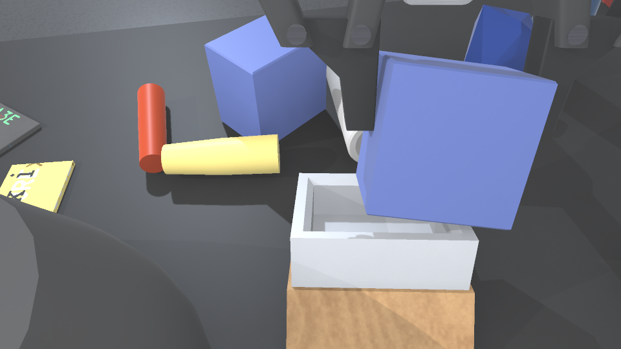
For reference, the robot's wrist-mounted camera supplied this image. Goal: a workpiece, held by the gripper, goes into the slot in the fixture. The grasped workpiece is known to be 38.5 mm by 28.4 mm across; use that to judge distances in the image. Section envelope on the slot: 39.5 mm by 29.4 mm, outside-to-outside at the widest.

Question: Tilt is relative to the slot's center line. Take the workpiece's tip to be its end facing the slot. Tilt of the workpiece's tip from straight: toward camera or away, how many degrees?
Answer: Toward, 6°
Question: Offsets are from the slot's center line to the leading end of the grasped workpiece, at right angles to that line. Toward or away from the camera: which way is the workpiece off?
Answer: Toward the camera
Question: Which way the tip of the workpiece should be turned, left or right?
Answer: It should be turned to the right.
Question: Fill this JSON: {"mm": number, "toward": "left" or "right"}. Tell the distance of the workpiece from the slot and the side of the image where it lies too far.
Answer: {"mm": 14.3, "toward": "right"}
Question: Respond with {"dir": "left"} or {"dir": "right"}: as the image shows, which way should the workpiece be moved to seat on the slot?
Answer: {"dir": "left"}
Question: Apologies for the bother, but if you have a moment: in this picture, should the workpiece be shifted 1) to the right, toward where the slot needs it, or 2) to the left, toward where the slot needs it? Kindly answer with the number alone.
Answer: 2
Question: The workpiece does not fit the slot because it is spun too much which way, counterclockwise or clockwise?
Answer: counterclockwise
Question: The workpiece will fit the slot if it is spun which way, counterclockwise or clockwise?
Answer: clockwise
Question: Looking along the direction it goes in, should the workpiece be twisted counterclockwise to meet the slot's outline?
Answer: No.
